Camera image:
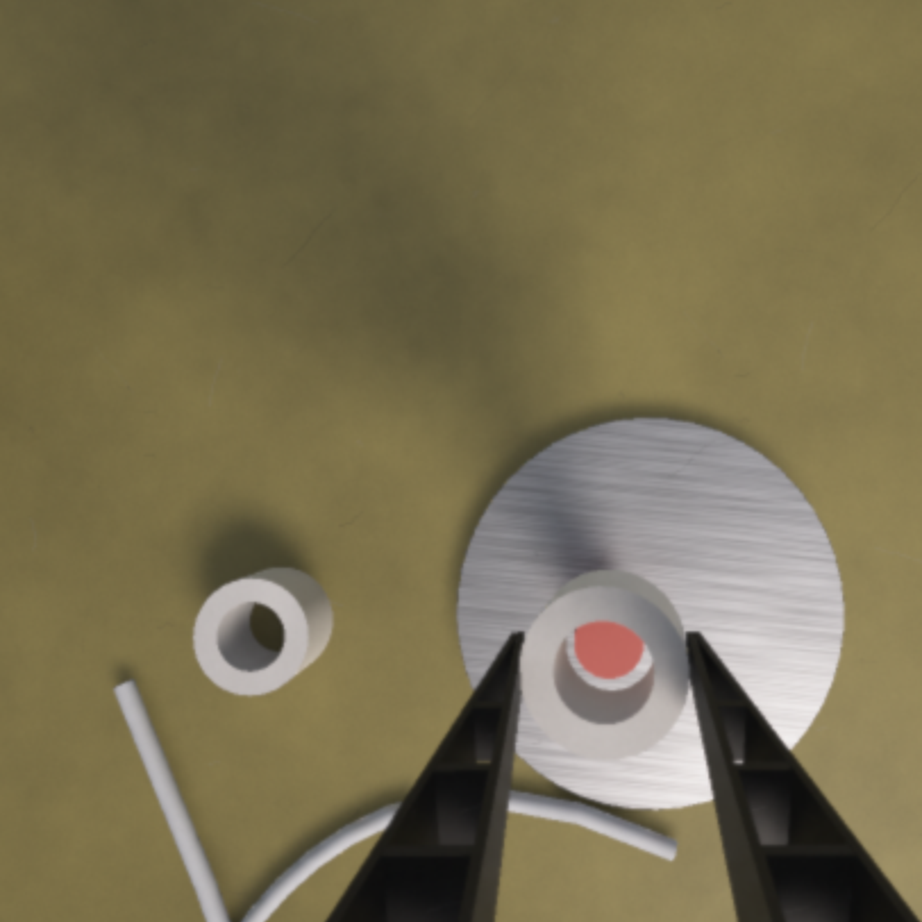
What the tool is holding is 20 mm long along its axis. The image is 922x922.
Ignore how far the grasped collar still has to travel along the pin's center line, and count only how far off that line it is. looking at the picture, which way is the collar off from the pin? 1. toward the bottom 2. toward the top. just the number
2
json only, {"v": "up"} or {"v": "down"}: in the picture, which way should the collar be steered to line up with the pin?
{"v": "down"}
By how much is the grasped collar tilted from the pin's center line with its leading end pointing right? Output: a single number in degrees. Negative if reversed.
6
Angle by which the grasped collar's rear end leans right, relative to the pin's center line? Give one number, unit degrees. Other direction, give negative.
-6
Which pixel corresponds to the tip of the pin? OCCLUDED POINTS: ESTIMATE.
(609, 643)
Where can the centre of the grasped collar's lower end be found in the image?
(610, 644)
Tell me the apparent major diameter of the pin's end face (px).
71
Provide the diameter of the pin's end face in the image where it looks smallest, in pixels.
70
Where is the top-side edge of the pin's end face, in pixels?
(608, 608)
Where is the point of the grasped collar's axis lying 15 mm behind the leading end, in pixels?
(605, 664)
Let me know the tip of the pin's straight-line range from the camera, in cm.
19.0 cm
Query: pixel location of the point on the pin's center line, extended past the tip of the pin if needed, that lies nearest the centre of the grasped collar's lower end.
(611, 671)
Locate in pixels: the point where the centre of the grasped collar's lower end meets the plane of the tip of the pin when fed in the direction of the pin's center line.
(607, 620)
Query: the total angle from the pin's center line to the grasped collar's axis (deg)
6
